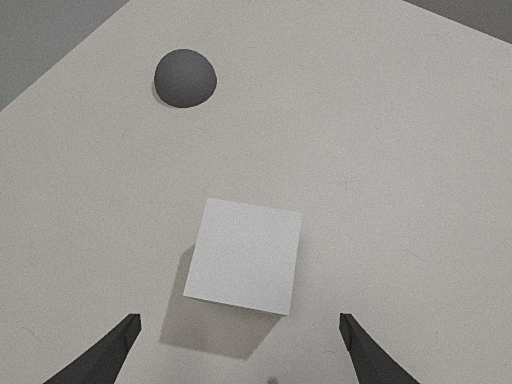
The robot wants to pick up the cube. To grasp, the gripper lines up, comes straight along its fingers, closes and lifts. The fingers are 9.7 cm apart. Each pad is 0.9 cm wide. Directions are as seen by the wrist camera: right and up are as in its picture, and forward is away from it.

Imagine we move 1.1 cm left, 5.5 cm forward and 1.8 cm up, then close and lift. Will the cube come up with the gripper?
Yes.

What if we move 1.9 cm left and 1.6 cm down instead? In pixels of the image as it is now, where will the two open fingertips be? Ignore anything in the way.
(101, 354) and (299, 354)

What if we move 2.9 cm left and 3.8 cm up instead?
(82, 243) and (279, 242)

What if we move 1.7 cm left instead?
(107, 321) and (305, 320)

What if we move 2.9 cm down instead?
(141, 380) and (339, 381)
